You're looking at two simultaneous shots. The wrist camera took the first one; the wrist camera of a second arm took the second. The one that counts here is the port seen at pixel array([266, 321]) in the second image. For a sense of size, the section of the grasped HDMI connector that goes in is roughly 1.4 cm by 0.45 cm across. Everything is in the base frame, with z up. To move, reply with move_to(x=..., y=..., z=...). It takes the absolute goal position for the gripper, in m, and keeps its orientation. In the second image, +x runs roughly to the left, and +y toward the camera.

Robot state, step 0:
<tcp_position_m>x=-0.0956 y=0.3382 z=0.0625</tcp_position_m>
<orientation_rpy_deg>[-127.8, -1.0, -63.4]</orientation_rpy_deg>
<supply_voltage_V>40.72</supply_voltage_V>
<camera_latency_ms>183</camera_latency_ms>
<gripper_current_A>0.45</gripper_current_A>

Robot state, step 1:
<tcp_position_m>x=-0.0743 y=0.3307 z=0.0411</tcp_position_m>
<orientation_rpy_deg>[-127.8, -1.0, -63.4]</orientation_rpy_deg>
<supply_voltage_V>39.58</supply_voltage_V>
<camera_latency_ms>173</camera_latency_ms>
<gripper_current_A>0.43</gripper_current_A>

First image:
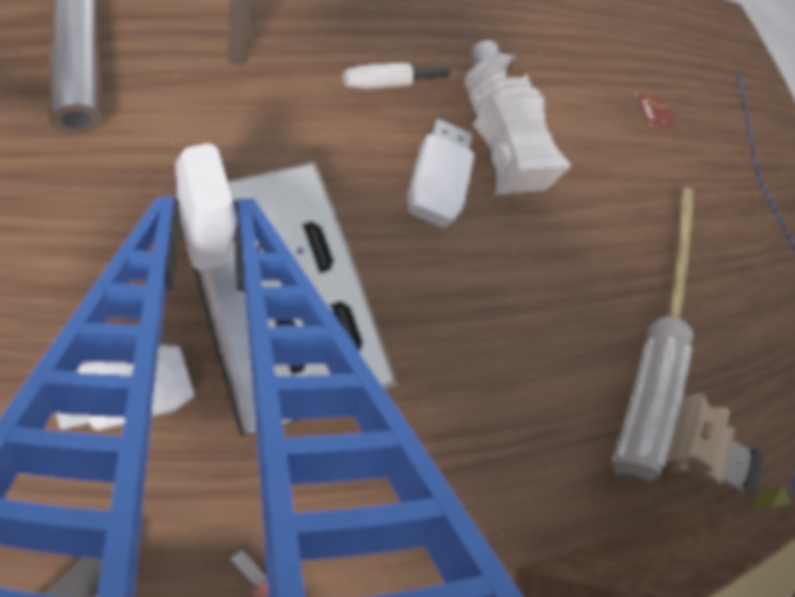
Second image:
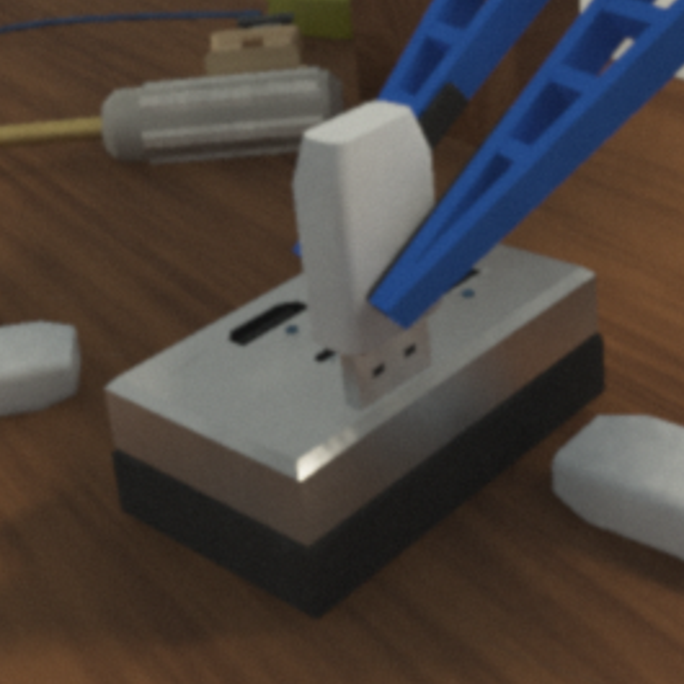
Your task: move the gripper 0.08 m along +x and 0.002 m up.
move_to(x=0.0057, y=0.3307, z=0.0431)
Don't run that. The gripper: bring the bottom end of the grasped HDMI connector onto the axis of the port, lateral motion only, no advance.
move_to(x=-0.0596, y=0.3040, z=0.0411)
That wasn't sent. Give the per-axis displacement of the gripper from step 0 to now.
x=0.0213 y=-0.0075 z=-0.0214
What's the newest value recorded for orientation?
[-127.8, -1.0, -63.4]
